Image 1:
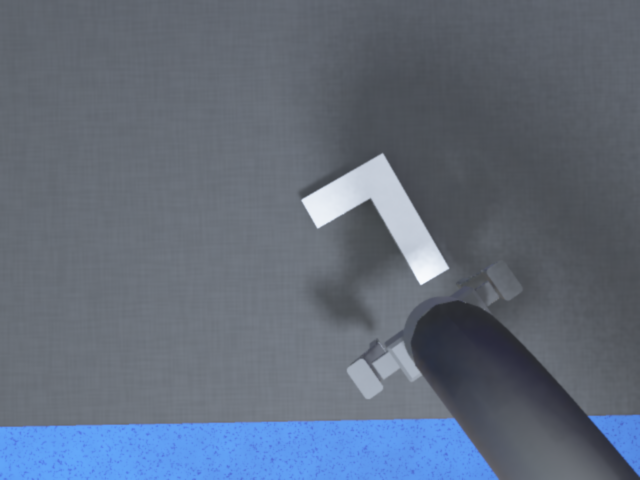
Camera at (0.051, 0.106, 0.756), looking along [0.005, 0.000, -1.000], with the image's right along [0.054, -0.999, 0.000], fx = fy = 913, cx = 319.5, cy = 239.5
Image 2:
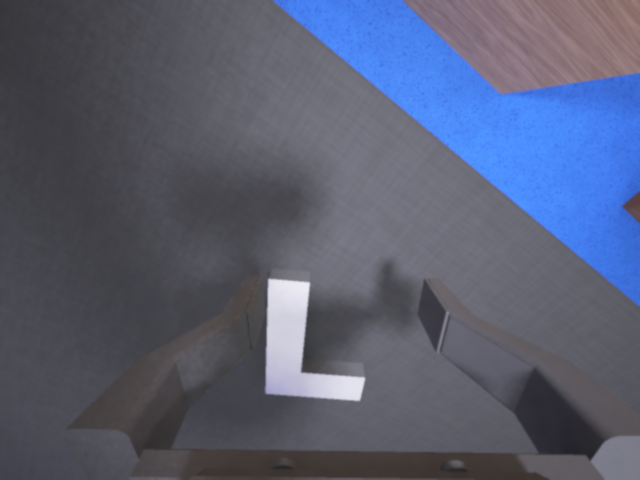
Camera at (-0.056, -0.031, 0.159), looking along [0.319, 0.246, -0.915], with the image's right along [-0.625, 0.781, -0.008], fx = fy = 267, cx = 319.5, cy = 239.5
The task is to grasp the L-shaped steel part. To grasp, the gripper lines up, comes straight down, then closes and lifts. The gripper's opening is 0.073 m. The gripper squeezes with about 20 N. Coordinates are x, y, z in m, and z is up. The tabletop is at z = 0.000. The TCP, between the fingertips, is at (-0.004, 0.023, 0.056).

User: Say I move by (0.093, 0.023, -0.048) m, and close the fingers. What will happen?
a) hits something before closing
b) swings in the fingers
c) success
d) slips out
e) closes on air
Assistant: c
